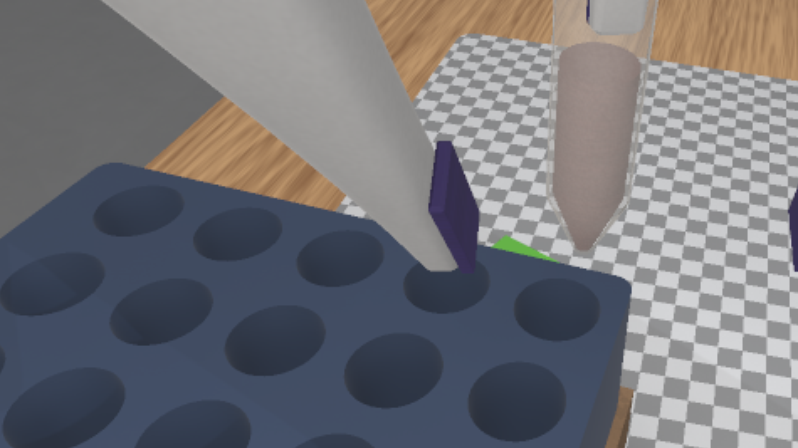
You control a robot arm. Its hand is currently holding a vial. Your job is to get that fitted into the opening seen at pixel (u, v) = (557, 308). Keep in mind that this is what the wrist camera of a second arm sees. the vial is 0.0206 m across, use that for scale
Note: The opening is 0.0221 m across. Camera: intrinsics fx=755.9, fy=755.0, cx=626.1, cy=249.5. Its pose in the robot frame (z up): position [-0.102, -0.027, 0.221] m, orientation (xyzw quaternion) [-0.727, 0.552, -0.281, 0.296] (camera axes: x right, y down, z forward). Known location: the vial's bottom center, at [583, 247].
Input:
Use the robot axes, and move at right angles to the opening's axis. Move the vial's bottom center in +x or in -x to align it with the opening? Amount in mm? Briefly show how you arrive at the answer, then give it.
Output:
Move right ≈ -5.9 mm, along [0.26, -0.97, 0.00]
Move away from the camera ≈ -13.3 mm, along [0.97, 0.26, 0.00]
x: -5.9 × 0.26 + -13.3 × 0.97 = -14.4 mm
Final answer: 14.4 mm -x
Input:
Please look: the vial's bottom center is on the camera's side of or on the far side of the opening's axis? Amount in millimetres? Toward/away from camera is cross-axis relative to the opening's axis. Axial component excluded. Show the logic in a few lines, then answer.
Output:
Bottom at [583, 247], opening at [557, 308]
Gap along the axis ≈ 9.4 mm
Pushed straight in, it lands at [581, 273]
Its miss has a component of 36.1 px away from the camera
Scale that way ≈ 2.71 px/mm
Offset = 36.1 / 2.71 = 13.3 mm
Final answer: 13.3 mm to the far side
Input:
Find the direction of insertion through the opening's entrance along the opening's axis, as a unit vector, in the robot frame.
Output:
[0.00, 0.00, -1.00]
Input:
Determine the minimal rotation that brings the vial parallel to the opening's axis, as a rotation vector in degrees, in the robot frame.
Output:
[-2, 2, 0]
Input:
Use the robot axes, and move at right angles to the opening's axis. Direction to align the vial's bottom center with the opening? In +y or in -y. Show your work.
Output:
Move right ≈ -5.9 mm, along [0.26, -0.97, 0.00]
Move away from the camera ≈ -13.3 mm, along [0.97, 0.26, 0.00]
y: -5.9 × -0.97 + -13.3 × 0.26 = 2.3 mm
Final answer: +y
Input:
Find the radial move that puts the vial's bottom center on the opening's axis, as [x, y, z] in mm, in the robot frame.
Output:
[-14.4, 2.3, 0.0]
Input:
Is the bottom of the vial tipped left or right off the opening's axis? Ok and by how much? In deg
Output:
1° left
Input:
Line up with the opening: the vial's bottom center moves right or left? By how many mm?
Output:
5.9 mm left
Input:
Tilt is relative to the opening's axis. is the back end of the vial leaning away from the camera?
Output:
no
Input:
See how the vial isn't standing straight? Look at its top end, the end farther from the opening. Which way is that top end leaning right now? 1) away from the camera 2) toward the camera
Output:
2
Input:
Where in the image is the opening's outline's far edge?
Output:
[559, 278]
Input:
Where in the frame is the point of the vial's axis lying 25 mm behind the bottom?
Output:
[590, 172]
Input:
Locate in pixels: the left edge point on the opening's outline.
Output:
[513, 306]
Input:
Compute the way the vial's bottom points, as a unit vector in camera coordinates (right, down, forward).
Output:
[-0.11, 0.71, 0.69]
